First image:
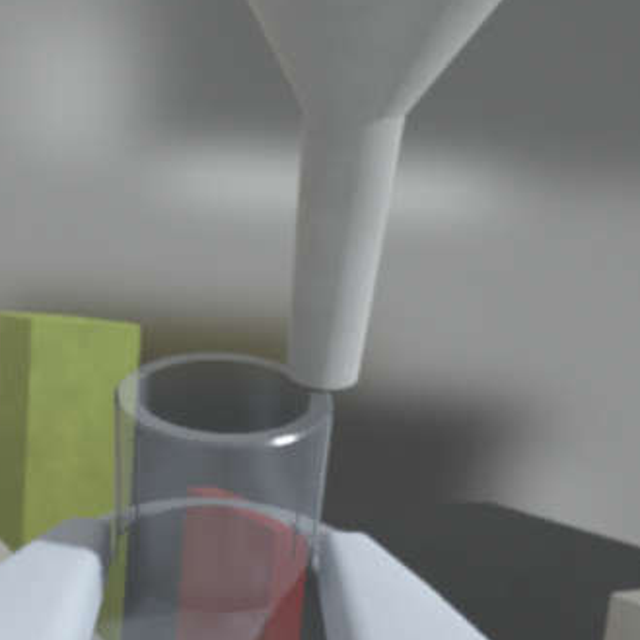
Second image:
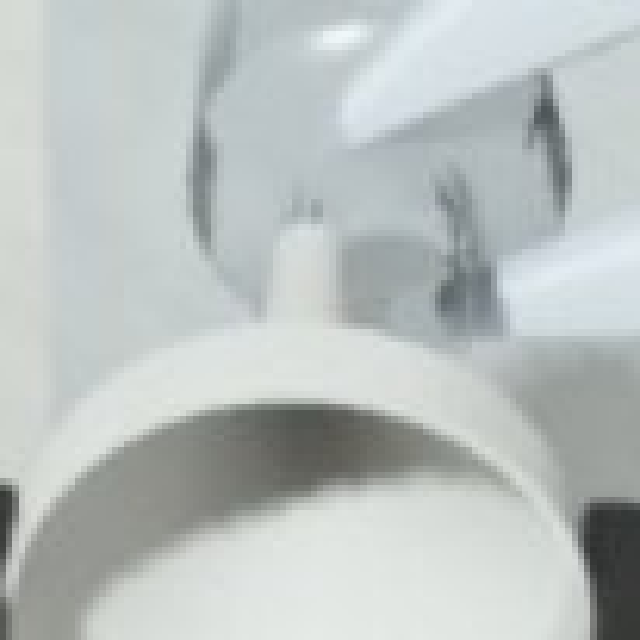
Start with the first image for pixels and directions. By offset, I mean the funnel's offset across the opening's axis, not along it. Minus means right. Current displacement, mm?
-10.1 mm
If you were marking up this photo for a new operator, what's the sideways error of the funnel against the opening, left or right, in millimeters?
Right, 10.1 mm
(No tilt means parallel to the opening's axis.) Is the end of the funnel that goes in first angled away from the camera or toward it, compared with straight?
toward
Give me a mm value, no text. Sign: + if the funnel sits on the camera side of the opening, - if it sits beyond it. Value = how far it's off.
-5.5
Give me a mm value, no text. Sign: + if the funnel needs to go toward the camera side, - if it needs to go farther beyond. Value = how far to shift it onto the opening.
5.5
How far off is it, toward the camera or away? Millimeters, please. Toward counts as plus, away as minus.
-5.5 mm
